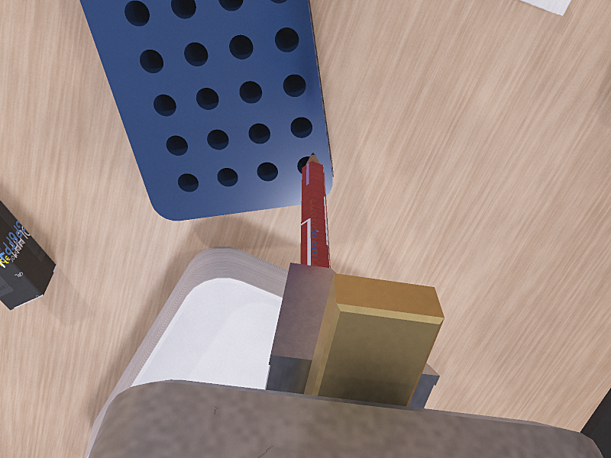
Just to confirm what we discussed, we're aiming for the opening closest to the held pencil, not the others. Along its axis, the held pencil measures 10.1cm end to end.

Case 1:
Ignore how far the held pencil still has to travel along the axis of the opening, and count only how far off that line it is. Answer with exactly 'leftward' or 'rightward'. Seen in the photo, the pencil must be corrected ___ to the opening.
leftward
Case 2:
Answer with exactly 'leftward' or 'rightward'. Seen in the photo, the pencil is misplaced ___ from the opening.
rightward
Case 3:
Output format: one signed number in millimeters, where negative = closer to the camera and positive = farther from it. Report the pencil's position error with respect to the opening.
2.5
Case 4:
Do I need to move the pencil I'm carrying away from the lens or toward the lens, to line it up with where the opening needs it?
I need to move it toward the lens.
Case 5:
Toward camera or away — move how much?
2.5 mm toward the camera.
